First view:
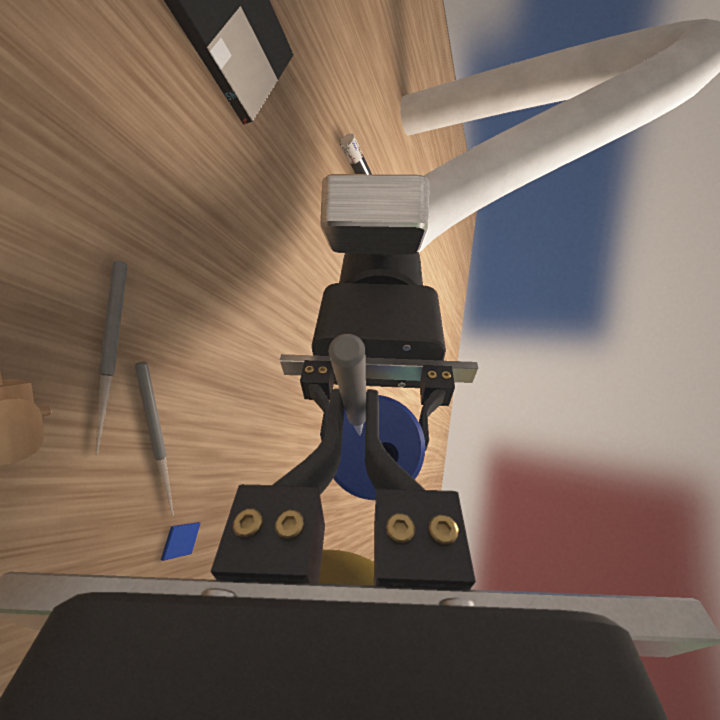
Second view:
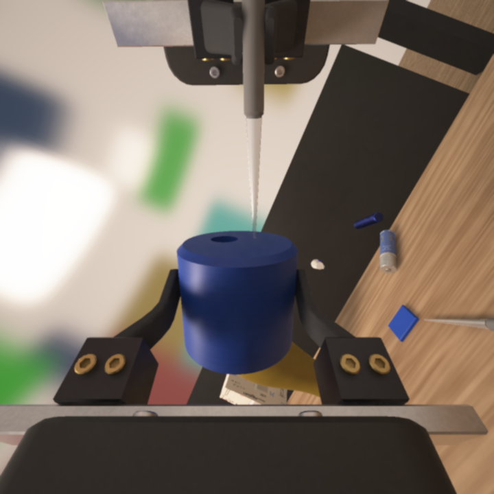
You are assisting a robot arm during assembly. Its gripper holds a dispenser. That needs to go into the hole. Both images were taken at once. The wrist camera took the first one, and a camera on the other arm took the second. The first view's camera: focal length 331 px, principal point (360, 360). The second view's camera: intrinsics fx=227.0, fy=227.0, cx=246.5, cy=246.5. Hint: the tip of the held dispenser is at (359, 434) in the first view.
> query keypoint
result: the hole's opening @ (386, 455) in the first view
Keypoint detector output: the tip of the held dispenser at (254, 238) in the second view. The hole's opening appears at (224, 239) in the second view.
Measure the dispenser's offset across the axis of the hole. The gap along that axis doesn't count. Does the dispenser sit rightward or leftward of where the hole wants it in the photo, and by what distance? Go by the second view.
Rightward, 12.7 mm
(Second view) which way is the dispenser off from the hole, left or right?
right
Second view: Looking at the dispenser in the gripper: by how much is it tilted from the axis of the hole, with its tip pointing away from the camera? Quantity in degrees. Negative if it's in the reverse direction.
+5
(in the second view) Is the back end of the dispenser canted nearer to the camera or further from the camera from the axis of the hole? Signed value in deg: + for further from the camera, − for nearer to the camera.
-5
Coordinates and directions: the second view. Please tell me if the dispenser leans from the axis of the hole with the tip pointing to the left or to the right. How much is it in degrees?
right, 1°
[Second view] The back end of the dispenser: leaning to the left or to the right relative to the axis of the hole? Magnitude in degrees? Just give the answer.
left, 1°
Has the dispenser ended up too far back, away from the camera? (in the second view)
No
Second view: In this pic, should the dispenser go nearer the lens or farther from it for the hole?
Farther
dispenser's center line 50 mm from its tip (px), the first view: (356, 412)
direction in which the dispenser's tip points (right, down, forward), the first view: [0.02, 0.36, 0.93]
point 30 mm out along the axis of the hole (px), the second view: (222, 167)
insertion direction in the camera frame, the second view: [0.00, 0.96, 0.27]
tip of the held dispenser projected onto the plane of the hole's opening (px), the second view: (254, 244)
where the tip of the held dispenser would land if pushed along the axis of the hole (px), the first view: (359, 434)
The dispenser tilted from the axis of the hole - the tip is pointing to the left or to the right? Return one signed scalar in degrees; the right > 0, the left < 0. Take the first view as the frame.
-1
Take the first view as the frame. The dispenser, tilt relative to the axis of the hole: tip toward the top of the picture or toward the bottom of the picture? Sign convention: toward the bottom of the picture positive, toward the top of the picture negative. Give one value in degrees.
+5
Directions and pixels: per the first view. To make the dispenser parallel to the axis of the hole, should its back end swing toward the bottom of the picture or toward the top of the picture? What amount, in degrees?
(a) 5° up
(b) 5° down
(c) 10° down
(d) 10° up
b
